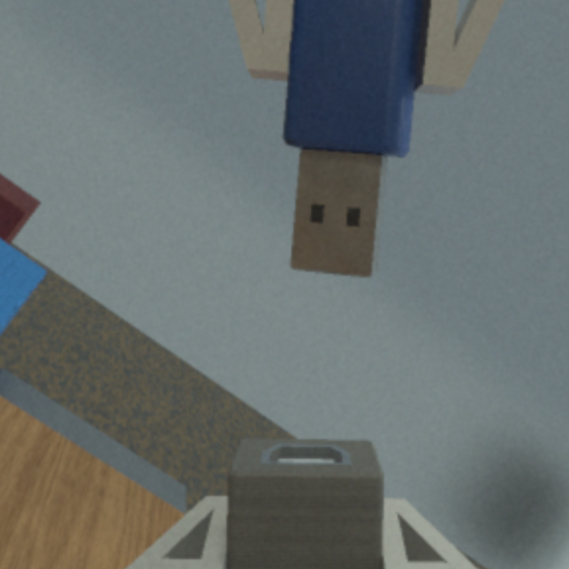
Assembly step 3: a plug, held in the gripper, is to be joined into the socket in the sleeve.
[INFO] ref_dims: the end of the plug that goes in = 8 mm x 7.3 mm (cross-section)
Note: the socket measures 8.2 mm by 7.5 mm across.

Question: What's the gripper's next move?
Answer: Tilt the plug's tail end 4° left and 4° to the far side, pivoting on its tip. Roll it 12° counterclockwise, as seen from its tail end. Shift the plug 3.0 mm left and 12.4 mm to the far side. Then guide it straight in.
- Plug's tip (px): (336, 270)
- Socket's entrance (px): (306, 454)
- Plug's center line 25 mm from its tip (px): (359, 19)
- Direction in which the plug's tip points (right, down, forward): [-0.09, 0.99, 0.07]
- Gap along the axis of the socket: 21.6 mm
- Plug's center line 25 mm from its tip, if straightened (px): (340, 22)
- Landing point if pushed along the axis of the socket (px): (333, 485)
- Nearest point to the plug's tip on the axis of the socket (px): (309, 266)
